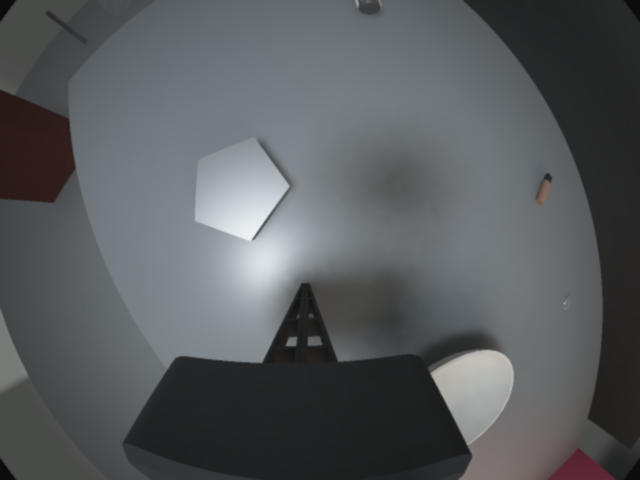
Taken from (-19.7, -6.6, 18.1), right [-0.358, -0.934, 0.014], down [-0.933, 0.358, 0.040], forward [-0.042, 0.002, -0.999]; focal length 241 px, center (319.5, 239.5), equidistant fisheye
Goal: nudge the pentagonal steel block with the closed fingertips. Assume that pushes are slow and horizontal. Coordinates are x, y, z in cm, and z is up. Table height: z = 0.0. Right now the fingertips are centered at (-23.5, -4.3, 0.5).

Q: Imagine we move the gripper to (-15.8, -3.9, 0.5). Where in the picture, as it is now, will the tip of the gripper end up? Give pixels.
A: (263, 195)

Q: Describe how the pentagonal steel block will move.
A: It slides, and turns counterclockwise by about 15° (seen from above).
